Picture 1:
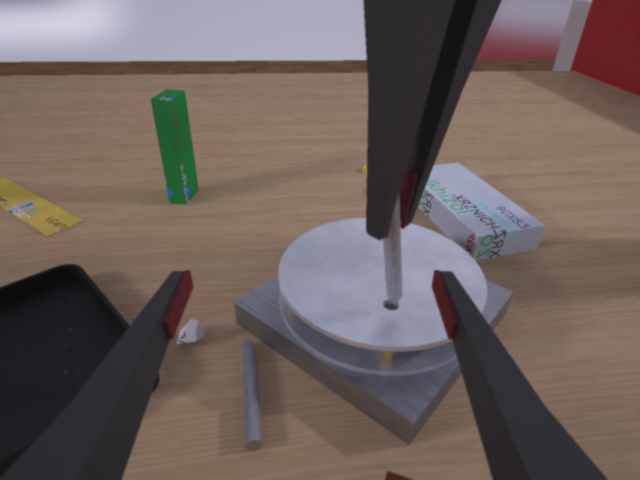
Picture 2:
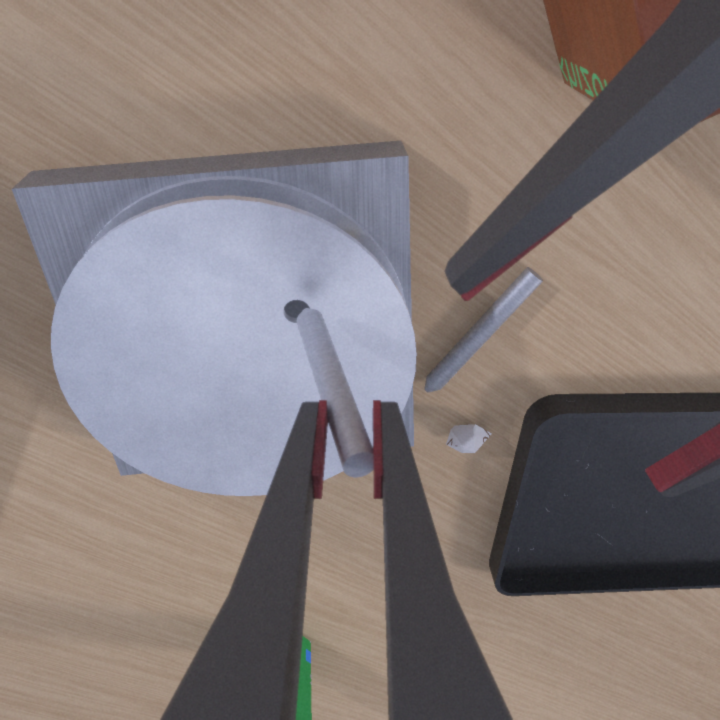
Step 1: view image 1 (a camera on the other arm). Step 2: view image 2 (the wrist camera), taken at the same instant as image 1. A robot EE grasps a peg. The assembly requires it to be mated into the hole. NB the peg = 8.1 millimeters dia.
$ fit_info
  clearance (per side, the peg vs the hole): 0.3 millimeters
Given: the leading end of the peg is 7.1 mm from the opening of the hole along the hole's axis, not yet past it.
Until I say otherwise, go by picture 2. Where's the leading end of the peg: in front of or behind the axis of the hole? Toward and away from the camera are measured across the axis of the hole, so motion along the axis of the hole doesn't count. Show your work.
Picture 2: tip at (306, 311), hole at (296, 311)
Picture 1: tip at (395, 300), hole at (391, 304)
Let g be the gap along the axis, d the offset away from picture 2's camera, and s the offset to the right in picture 2
s ≈ 3.1 mm
In picture 2 it looks 0.0 mm out along the axis: 0.5 g + 0.86 d - 0.01 s = 0.0
In picture 1 it looks 2.2 mm out along the axis: 0.76 g + 0.36 d - 0.54 s = 2.2
Solving: g = 7.0 mm, d = -4.0 mm
Answer: In front
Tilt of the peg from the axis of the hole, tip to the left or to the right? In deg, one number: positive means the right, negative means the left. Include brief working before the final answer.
Tip at (306, 311)
50 mm back along its center line: (344, 419)
If it were straight, that would be at (308, 415)
The difference has a component of 36.5 px to the right
At about 4.07 px/mm, that's 36.5 / 4.07 = 9.0 mm
Its rear end leans asin(9.0 / 50) = 10° that way, so its tip points to the left
Answer: -10
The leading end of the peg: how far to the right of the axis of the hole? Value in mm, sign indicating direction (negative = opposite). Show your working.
Tip at (306, 311), hole at (296, 311)
Gap along the axis ≈ 7.1 mm
Pushed straight in, it lands at (306, 300)
Its miss has a component of 9.8 px to the right
Scale that way ≈ 3.15 px/mm
Offset = 9.8 / 3.15 = 3.1 mm
Answer: 3.1
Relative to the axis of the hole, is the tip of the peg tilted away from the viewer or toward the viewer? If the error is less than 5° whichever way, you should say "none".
none
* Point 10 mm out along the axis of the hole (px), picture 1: (393, 290)
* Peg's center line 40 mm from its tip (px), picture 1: (391, 240)
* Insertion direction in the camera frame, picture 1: [-0.03, 0.84, 0.55]
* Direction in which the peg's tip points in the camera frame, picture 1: [0.13, 0.78, 0.62]
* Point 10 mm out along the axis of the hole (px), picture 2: (296, 327)
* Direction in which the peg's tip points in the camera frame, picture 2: [-0.26, -0.59, 0.77]
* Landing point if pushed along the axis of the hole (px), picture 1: (393, 311)
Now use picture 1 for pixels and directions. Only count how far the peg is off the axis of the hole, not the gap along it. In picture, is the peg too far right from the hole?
Yes
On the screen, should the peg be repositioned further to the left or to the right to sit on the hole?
It should be repositioned further to the left.
